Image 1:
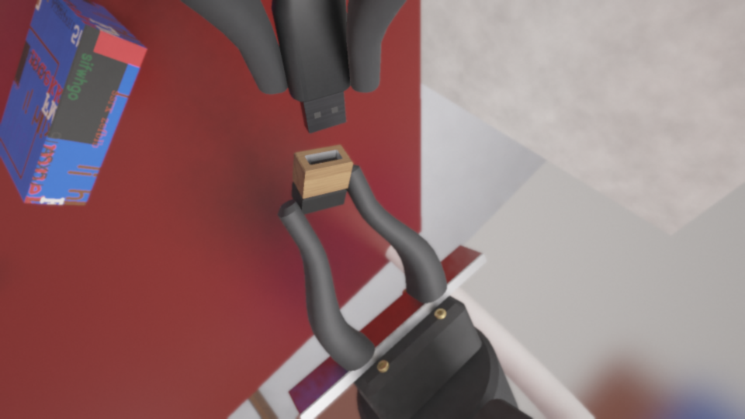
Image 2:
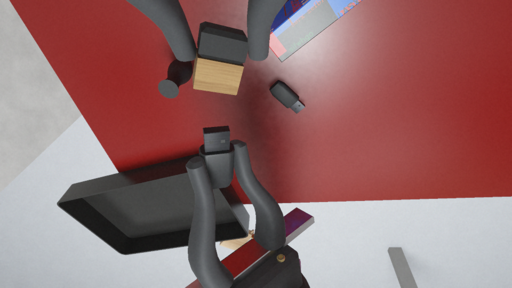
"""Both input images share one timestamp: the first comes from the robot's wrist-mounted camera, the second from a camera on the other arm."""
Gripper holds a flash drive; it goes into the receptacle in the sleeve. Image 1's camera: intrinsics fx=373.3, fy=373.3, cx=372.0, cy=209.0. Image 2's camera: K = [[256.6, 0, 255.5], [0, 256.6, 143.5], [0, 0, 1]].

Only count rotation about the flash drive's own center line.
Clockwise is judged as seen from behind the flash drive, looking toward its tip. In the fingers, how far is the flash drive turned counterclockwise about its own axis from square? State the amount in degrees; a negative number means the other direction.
25.2
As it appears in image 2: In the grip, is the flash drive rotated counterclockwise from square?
No
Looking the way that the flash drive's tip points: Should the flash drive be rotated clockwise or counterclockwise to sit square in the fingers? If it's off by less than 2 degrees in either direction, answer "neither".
Clockwise
